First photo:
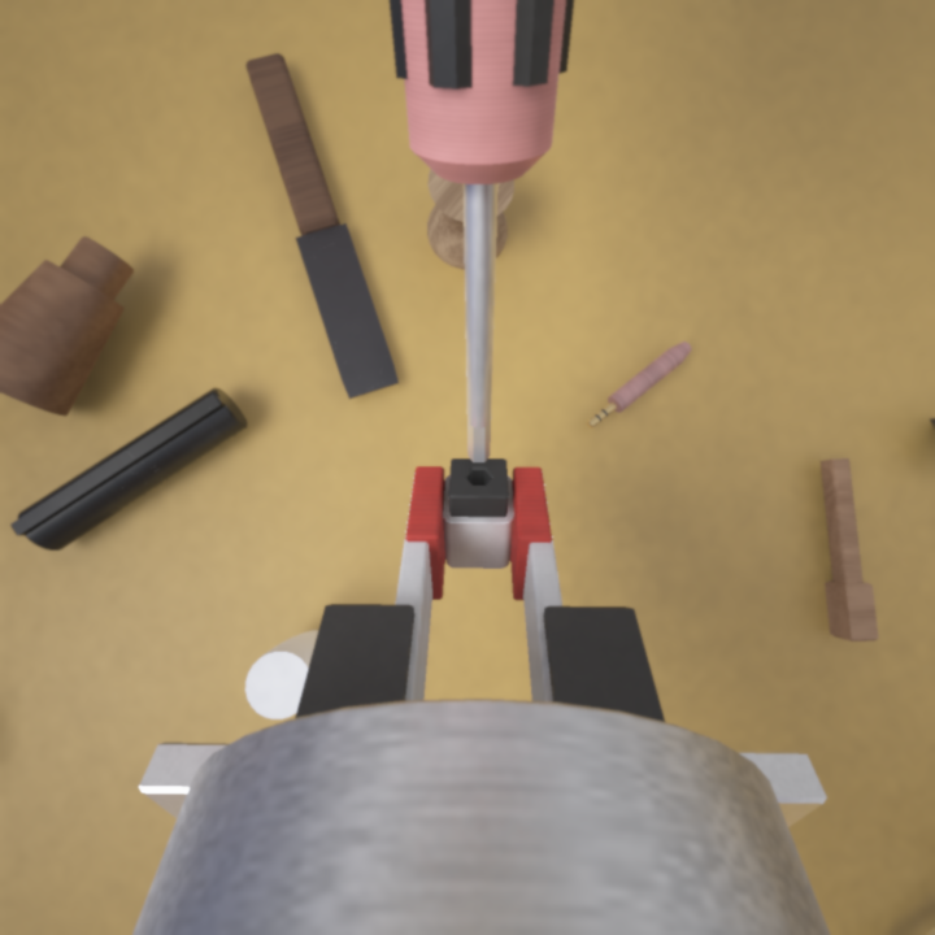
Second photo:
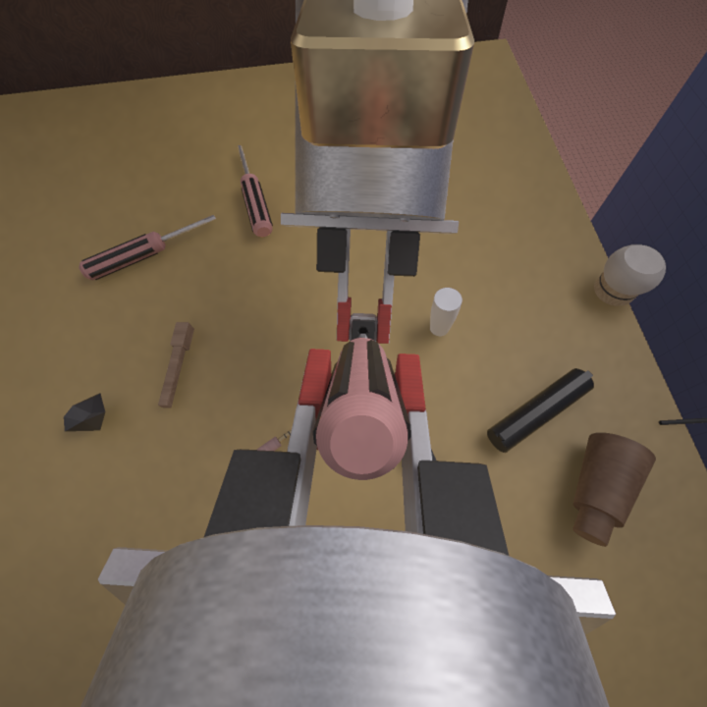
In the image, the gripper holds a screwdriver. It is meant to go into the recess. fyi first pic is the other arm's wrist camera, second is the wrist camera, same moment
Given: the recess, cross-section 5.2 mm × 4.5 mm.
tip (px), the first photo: [479, 456]
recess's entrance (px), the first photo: [478, 476]
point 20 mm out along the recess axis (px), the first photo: [479, 400]
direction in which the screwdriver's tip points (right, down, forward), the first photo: [0.01, 0.69, 0.72]
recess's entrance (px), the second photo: [363, 331]
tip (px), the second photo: [362, 337]
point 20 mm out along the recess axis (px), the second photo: [362, 338]
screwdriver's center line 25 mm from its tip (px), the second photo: [362, 346]
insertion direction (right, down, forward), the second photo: [0.03, -0.21, 0.98]
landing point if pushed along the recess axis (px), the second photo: [362, 336]
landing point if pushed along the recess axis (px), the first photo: [478, 467]

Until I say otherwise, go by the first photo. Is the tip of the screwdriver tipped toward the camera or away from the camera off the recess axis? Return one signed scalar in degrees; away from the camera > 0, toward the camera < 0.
0

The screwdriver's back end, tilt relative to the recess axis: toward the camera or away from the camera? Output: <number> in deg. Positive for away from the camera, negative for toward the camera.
0

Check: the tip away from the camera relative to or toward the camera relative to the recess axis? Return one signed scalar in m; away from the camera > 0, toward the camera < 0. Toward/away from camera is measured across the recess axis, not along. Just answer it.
0.003

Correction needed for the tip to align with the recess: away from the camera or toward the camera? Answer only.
toward

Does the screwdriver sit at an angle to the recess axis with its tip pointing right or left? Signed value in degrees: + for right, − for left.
0
